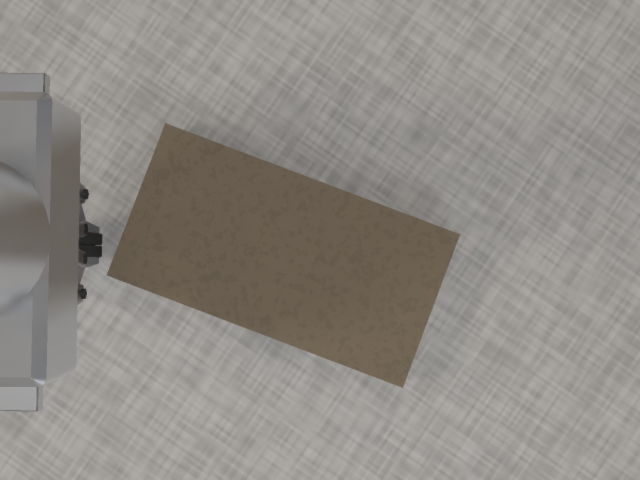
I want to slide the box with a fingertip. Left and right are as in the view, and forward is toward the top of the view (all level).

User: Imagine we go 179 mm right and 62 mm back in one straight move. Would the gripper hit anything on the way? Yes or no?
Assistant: Yes
